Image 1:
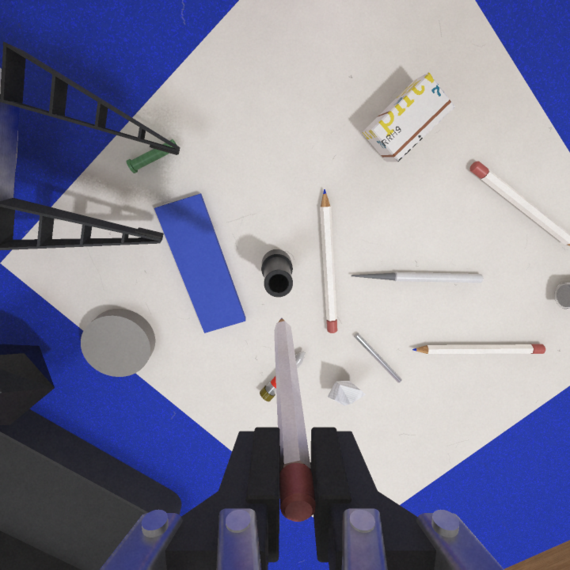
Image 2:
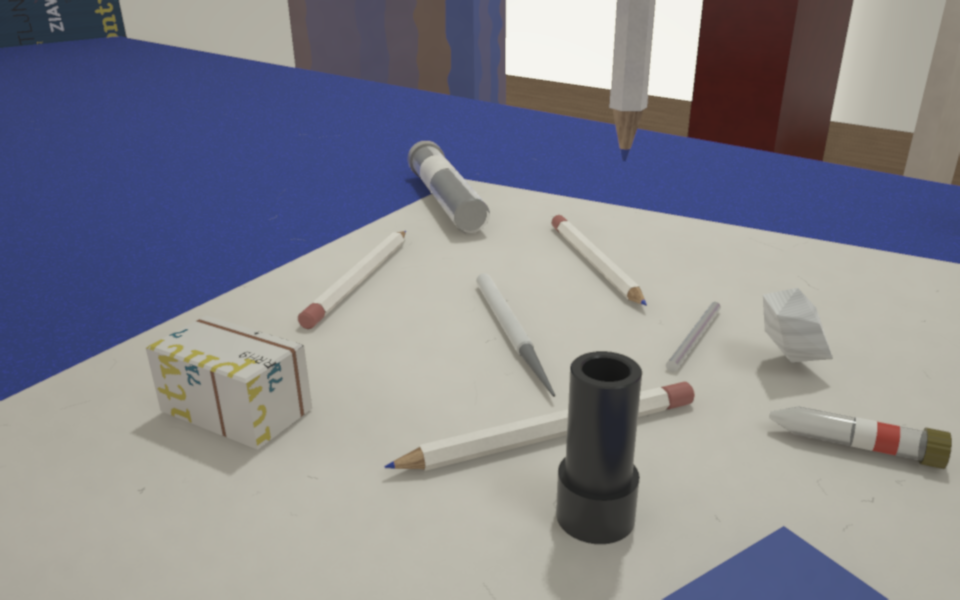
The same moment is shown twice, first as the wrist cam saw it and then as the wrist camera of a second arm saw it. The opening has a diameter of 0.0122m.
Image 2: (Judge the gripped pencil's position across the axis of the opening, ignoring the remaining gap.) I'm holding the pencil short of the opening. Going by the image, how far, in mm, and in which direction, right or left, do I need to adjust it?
1 mm, left
